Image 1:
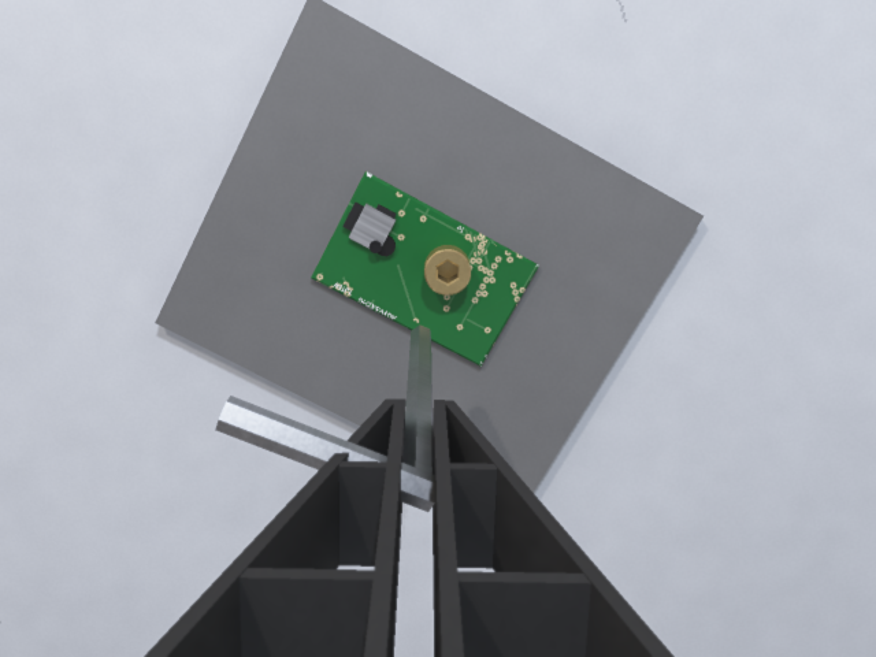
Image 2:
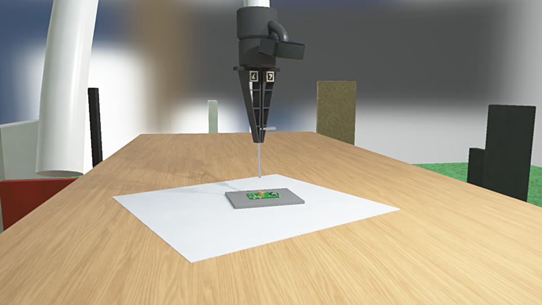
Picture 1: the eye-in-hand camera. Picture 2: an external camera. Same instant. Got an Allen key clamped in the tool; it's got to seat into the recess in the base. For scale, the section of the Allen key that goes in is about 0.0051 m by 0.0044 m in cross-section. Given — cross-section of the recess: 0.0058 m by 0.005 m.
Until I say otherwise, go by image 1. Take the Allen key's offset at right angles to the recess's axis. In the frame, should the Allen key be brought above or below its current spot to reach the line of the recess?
Above
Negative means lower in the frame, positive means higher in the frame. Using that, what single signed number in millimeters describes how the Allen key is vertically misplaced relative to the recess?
-10.7 mm
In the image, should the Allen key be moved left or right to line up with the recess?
Right
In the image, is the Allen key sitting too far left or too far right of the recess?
Left
